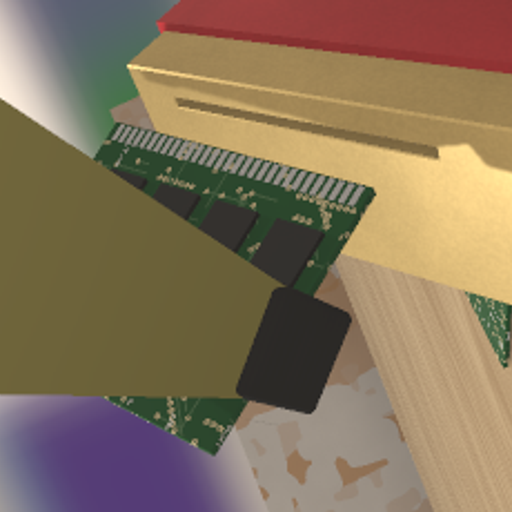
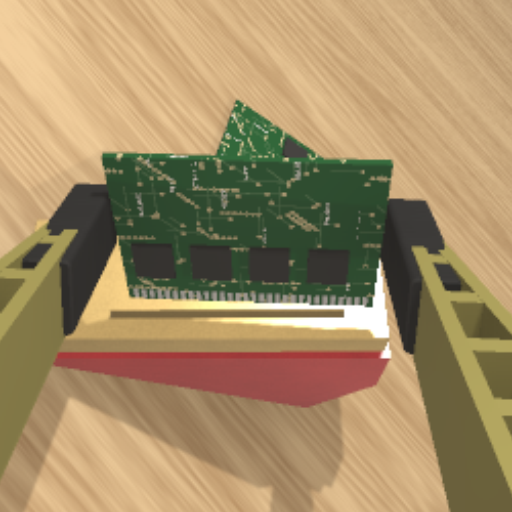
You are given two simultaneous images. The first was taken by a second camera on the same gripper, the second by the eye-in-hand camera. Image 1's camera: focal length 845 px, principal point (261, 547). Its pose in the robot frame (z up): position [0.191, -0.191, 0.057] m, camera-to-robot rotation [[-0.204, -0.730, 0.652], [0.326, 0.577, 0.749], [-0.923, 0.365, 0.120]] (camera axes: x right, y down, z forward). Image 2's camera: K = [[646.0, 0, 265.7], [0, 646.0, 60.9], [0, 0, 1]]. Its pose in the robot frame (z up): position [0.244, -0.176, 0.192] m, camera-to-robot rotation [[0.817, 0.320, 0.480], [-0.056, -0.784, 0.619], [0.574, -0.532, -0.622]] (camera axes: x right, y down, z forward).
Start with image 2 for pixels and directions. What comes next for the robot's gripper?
Tilt the held PCB's back end 15° nearer to the camera, pivoting on its leading end. Twist it 3° anticlockwise, as seen from its back end. Move the held PCB 6.2 mm to the left. Then slide it straight in.
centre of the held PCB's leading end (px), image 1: (233, 153)
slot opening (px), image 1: (291, 125)
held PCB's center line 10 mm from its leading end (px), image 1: (204, 200)
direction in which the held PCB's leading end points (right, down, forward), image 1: [0.52, -0.85, 0.04]
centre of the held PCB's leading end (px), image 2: (250, 300)
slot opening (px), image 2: (227, 314)
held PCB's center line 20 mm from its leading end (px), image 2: (248, 248)
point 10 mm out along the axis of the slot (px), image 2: (226, 300)
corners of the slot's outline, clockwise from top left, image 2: (113, 310), (341, 310), (341, 317), (112, 317)
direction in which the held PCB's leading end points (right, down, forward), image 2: [0.01, 0.82, 0.57]
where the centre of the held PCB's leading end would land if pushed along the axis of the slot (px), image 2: (250, 312)
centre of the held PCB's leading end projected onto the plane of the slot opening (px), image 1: (266, 121)

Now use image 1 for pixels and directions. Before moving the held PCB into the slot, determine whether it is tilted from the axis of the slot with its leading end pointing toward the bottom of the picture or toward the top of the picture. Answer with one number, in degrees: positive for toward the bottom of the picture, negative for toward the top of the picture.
-13

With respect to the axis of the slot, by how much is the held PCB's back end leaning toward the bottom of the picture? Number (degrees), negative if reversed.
13
